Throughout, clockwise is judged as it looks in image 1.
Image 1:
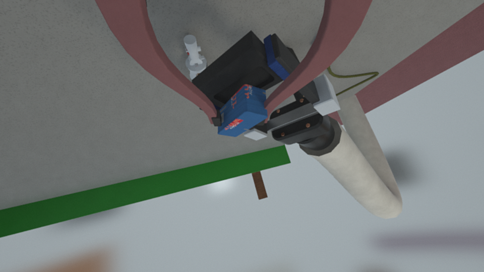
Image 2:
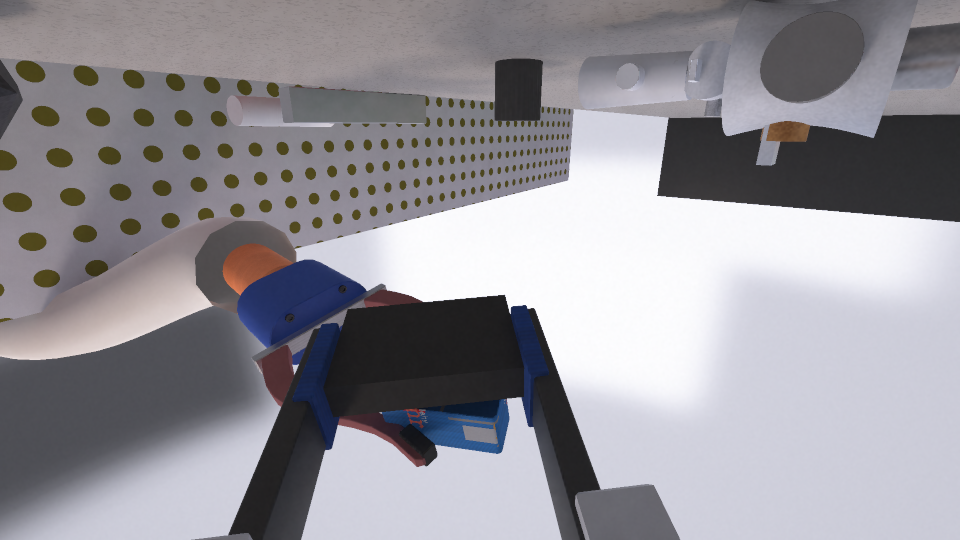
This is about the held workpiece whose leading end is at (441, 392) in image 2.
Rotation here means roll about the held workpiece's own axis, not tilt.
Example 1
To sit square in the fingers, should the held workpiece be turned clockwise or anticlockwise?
Anticlockwise
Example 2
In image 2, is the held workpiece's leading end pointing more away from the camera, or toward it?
Toward
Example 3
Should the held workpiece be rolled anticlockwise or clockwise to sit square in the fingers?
Anticlockwise
